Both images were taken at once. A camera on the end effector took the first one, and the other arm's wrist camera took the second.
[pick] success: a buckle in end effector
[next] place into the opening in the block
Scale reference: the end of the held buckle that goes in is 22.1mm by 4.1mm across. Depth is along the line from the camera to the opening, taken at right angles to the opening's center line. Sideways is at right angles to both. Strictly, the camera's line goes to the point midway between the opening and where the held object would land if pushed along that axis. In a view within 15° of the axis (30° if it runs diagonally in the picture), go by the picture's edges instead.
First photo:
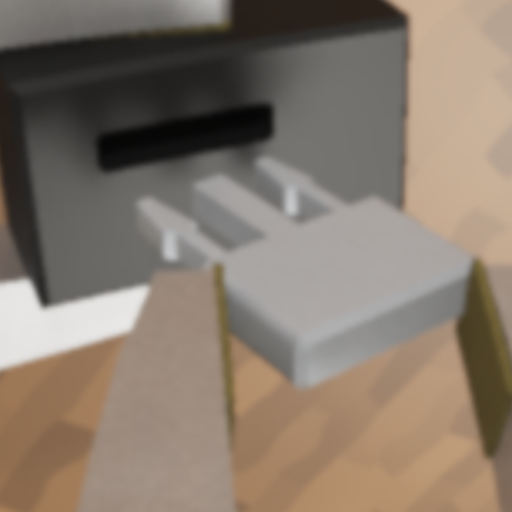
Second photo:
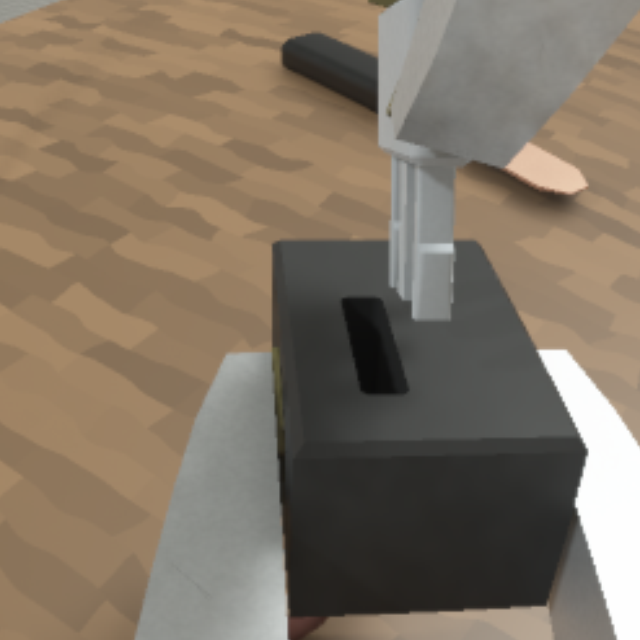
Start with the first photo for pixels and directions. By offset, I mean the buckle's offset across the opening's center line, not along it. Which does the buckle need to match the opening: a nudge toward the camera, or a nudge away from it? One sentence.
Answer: It needs a nudge toward the camera.

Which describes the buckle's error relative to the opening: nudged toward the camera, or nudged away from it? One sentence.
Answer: It's nudged away from the camera.
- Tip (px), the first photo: [205, 192]
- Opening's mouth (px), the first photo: [187, 136]
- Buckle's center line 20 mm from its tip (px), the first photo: [305, 260]
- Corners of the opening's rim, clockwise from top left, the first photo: [94, 134], [274, 100], [275, 140], [99, 175]
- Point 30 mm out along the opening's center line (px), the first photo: [274, 253]
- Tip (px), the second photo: [417, 300]
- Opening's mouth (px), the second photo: [372, 341]
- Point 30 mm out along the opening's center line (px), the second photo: [386, 105]
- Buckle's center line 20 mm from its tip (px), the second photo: [421, 134]
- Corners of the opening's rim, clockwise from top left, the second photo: [339, 296], [381, 296], [411, 395], [361, 395]
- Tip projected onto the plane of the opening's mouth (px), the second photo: [413, 340]
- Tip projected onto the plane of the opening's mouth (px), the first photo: [191, 173]

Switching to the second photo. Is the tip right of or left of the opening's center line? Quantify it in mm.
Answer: 5 mm right

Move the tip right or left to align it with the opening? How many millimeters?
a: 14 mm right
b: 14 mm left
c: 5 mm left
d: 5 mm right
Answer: c

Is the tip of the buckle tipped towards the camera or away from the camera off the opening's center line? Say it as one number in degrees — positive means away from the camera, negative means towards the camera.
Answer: -16

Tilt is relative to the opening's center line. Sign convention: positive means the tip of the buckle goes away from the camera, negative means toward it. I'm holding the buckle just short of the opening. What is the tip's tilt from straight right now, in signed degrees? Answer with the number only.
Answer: -16
